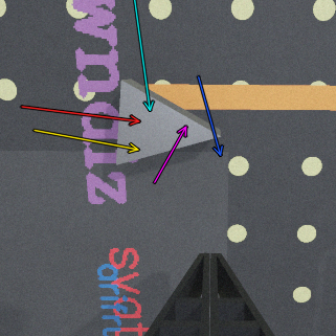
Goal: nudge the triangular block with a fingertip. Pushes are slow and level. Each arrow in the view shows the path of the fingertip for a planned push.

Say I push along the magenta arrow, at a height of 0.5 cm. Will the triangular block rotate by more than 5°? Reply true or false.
true
